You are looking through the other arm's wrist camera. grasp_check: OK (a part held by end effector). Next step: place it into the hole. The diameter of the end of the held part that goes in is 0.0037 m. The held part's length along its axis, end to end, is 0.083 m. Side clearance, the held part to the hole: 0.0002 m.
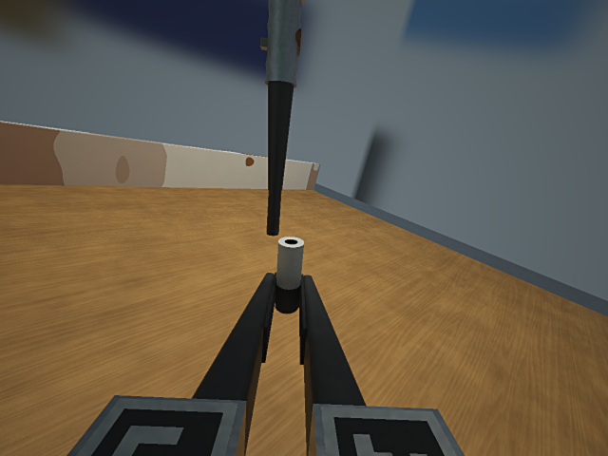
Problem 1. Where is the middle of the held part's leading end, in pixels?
(272, 234)
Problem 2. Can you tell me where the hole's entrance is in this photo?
(291, 241)
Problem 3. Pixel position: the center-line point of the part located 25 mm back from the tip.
(277, 147)
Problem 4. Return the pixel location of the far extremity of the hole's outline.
(291, 239)
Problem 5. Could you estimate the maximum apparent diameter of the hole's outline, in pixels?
13
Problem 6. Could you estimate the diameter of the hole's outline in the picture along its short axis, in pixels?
5
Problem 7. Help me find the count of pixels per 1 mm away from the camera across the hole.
1.3
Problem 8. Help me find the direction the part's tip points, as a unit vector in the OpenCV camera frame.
[-0.08, 0.97, 0.24]
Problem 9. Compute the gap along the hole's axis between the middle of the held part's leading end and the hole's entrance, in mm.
2.6
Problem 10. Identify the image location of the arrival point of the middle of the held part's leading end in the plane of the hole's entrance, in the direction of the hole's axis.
(272, 242)
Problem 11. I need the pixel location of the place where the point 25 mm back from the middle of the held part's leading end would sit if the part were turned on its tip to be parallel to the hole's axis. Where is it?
(276, 147)
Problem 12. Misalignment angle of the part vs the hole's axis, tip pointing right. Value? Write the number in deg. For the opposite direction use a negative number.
0
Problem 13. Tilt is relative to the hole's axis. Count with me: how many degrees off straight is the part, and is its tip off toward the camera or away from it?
4 degrees, toward the camera.
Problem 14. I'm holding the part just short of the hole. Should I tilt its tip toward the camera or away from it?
Away from the camera.
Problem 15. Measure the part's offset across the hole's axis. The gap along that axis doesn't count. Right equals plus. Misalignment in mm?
-5.7 mm
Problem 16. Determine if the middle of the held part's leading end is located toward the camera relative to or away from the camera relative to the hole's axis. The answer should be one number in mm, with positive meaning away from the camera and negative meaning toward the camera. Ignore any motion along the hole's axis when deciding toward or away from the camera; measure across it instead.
-1.0
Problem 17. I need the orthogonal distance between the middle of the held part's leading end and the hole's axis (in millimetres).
5.8
